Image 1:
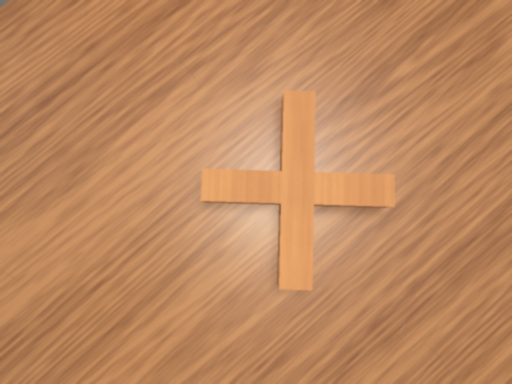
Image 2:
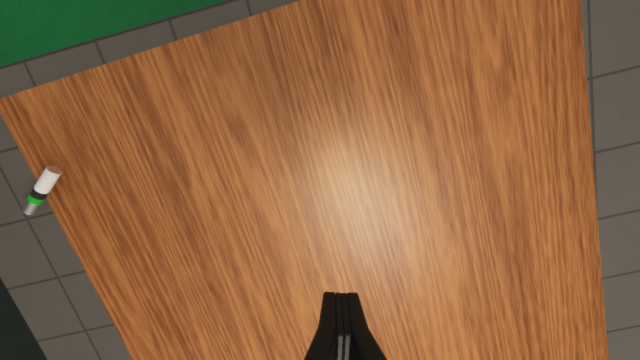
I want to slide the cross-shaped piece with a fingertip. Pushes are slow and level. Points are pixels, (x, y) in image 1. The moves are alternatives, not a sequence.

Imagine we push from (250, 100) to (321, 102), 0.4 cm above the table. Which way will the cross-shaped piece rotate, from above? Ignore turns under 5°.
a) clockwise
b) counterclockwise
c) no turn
a

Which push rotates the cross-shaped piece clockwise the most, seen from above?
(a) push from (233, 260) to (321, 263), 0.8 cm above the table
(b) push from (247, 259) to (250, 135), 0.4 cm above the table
(b)

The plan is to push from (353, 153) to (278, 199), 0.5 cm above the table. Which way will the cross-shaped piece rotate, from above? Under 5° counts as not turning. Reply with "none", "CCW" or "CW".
none

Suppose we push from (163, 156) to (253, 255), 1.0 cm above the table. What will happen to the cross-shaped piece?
It slides, and turns counterclockwise by about 45° (seen from above).

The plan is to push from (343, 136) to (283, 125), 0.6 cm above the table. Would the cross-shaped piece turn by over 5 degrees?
Yes.

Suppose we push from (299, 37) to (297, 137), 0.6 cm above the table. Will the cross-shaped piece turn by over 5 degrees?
No

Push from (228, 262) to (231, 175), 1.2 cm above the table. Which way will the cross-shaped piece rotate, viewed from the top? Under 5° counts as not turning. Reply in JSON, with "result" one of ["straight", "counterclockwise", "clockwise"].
{"result": "clockwise"}

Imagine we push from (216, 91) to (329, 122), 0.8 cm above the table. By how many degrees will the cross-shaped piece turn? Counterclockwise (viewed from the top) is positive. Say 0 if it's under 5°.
-34

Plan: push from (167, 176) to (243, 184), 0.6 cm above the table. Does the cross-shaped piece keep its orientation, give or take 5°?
Yes.

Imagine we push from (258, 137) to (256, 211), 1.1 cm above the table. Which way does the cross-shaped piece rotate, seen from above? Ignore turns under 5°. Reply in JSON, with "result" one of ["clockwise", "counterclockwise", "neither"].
{"result": "counterclockwise"}

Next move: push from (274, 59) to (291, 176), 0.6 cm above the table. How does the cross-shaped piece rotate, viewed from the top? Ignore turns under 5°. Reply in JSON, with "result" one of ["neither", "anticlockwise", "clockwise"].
{"result": "neither"}

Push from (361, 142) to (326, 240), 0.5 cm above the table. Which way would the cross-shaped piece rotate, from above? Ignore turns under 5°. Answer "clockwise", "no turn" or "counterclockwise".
clockwise
